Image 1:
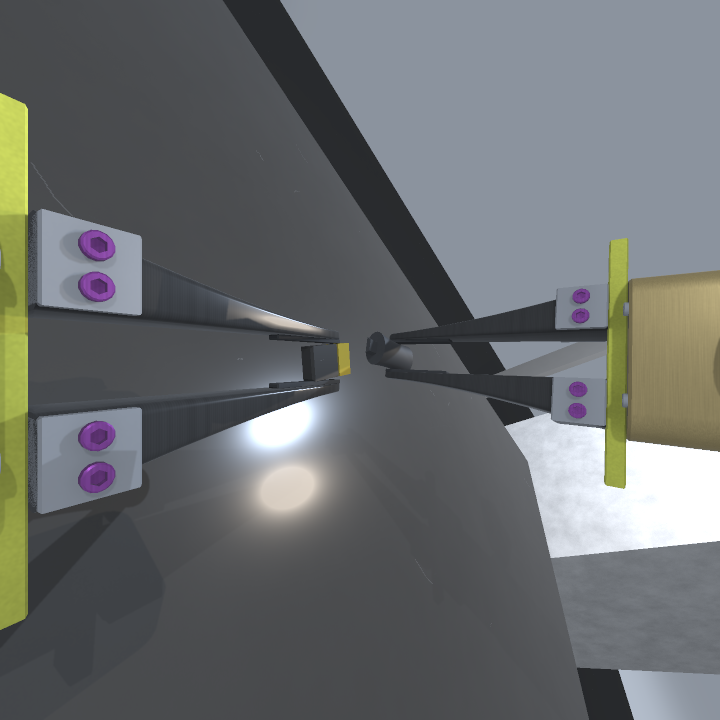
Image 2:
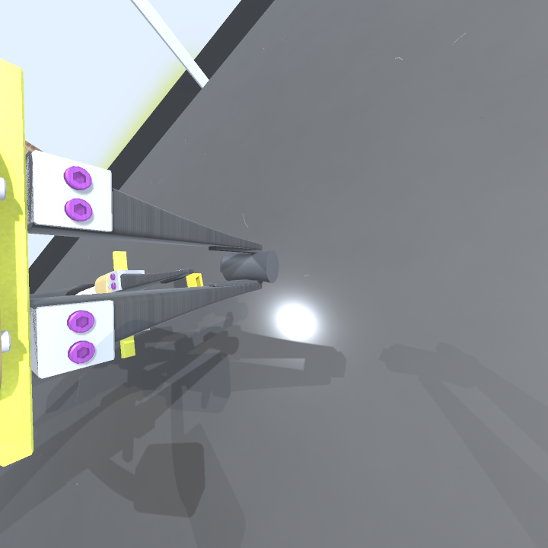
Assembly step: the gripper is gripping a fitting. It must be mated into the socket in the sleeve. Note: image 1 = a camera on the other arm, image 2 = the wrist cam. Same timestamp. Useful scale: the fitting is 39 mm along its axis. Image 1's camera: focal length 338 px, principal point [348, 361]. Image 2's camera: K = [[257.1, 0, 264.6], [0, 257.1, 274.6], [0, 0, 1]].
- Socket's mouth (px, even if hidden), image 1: [343, 358]
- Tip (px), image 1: [368, 344]
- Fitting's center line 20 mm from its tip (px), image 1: [387, 353]
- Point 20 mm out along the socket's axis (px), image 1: [368, 354]
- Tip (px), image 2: [221, 266]
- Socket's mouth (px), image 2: [198, 283]
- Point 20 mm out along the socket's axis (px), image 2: [218, 274]
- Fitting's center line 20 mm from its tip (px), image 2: [245, 266]
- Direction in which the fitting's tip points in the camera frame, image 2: [-0.80, -0.02, 0.60]
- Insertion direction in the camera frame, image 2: [-0.77, 0.27, 0.58]
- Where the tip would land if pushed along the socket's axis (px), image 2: [198, 276]
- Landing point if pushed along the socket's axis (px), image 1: [341, 347]
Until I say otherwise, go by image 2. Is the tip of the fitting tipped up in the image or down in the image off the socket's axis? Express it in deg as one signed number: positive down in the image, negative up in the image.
-16
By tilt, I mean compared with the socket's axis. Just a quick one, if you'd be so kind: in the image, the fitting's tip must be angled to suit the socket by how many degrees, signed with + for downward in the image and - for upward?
+16°
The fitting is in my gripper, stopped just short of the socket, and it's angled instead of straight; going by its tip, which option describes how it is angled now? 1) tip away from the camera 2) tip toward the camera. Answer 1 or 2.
1
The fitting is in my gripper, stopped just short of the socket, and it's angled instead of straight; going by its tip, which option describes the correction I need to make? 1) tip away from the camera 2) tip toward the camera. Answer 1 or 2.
2
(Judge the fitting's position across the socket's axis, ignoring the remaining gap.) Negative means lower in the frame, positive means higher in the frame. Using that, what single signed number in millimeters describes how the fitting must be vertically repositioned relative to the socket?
-4 mm
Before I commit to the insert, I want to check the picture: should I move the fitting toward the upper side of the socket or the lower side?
Move it toward the lower side in the picture.
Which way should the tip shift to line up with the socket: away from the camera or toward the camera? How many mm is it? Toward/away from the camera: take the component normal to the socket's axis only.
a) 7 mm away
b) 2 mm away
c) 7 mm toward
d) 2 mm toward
d
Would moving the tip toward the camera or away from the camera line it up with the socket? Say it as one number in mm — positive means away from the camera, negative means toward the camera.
-2
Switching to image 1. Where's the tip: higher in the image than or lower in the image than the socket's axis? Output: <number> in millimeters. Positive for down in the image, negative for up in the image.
-5
